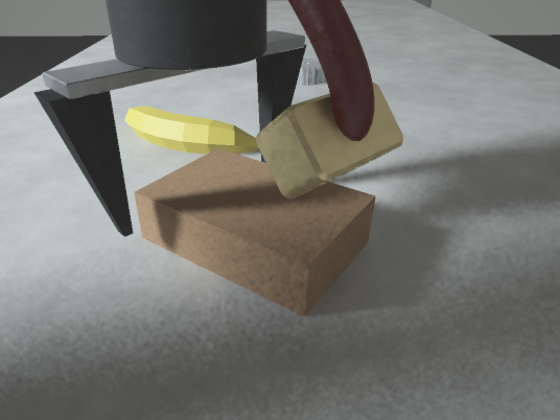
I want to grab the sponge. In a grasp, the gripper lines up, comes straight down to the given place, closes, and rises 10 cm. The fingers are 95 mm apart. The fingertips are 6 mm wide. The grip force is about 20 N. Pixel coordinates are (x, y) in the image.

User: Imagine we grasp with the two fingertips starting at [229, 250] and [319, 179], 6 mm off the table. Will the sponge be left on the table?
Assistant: Yes
